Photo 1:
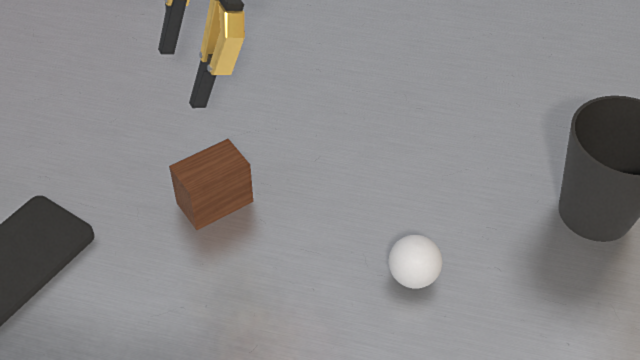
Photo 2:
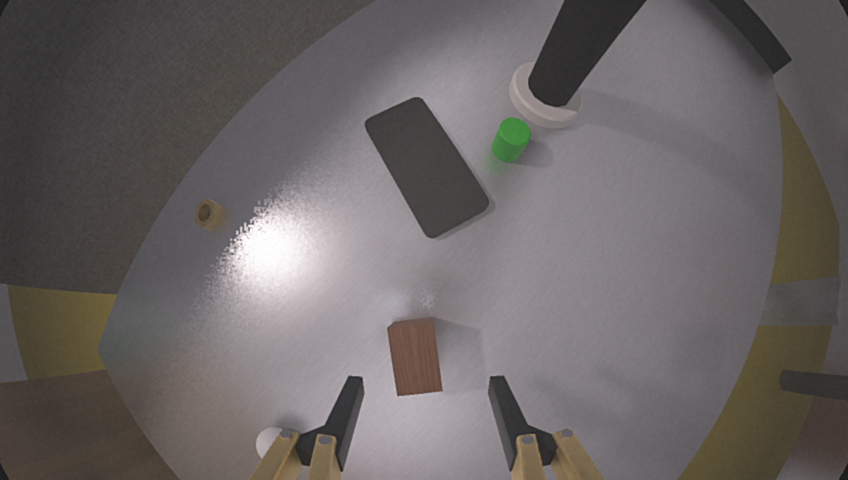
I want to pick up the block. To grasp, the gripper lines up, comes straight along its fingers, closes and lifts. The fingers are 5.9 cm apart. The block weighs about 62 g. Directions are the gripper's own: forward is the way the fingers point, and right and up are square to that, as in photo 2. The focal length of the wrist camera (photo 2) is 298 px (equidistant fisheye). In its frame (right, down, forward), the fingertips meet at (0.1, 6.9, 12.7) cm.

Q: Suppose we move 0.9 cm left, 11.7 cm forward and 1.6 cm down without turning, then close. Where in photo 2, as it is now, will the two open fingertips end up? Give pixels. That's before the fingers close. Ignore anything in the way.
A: (380, 315) and (450, 315)

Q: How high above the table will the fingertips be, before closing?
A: 2.8 cm

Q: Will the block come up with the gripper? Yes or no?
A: Yes
